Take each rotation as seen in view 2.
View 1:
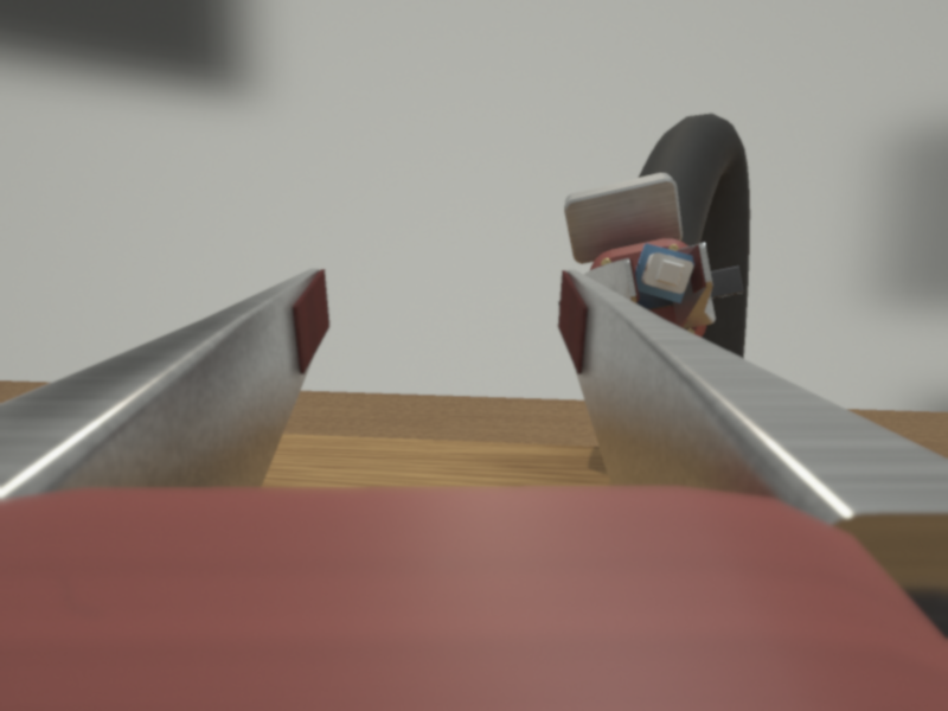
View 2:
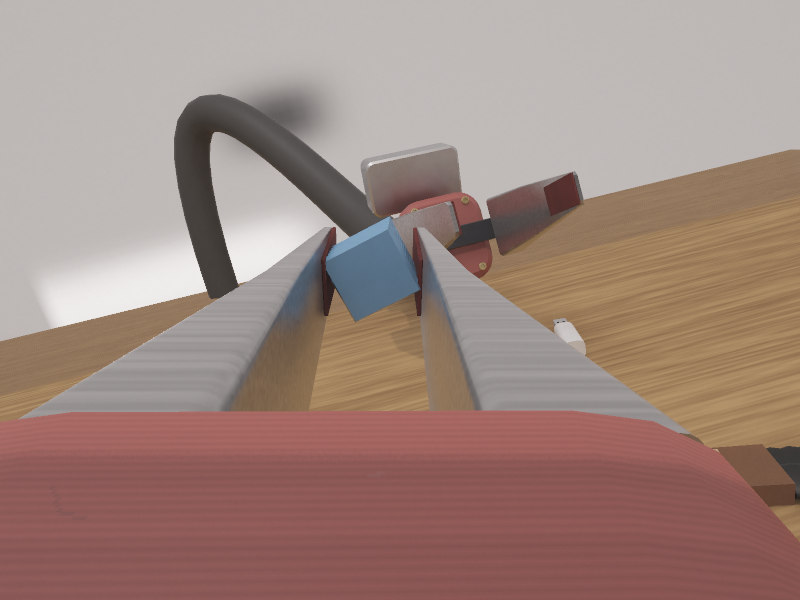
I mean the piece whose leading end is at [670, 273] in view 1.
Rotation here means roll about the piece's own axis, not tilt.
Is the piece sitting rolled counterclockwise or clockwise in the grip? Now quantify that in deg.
28° counterclockwise
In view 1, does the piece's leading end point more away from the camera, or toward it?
toward
